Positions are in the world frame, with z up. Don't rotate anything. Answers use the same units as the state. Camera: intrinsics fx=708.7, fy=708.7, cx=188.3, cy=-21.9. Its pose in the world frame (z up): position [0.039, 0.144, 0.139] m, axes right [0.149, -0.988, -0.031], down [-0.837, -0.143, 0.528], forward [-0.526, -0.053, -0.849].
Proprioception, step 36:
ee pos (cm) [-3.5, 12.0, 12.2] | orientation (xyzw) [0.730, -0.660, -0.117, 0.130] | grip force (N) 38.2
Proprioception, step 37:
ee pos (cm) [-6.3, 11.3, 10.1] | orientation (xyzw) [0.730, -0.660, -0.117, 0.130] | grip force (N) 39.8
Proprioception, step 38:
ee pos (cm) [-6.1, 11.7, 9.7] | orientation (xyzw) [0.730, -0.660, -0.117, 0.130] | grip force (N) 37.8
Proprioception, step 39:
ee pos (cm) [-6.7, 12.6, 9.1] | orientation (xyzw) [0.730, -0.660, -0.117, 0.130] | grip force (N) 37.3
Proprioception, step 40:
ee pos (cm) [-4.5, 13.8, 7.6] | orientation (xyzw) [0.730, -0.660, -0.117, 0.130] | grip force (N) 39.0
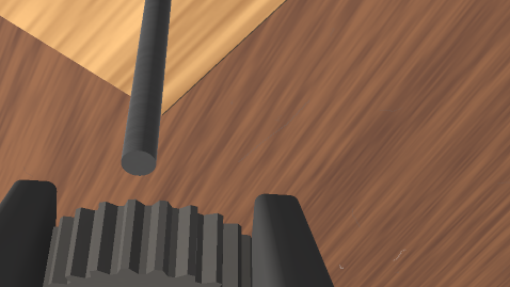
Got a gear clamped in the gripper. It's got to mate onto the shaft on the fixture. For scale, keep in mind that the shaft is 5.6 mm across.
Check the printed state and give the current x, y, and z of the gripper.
[-4.5, 13.8, 7.6]
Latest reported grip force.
39.0 N
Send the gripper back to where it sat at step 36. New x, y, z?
[-3.5, 12.0, 12.2]
